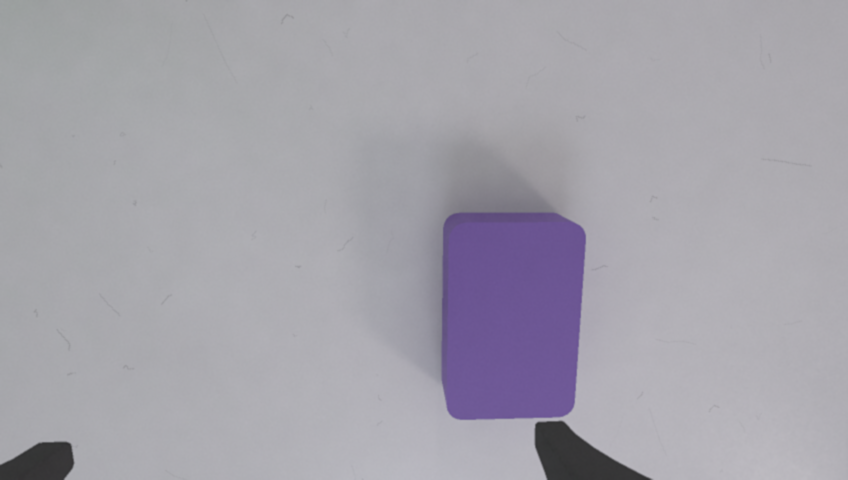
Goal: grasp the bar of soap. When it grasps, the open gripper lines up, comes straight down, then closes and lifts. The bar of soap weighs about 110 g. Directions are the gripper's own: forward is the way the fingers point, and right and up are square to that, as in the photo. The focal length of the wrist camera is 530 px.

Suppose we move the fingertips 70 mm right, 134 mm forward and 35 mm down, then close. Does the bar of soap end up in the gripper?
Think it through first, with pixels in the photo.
Open fingertips: (406, 343) and (605, 336)
Their height above the table: 11 mm
Way in: clear.
The fingers overlap it by 16 mm from their tips.
Width at the pads: 58 mm
Once gripped, the pads press on it head-on.
Weight: about 110 g
Center of mass: (508, 314), 14 mm horizontally from the middle of where it's gripped
The pads can hold that.
Answer: Yes

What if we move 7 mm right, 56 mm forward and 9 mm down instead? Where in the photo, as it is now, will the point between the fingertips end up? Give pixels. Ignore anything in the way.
(359, 365)
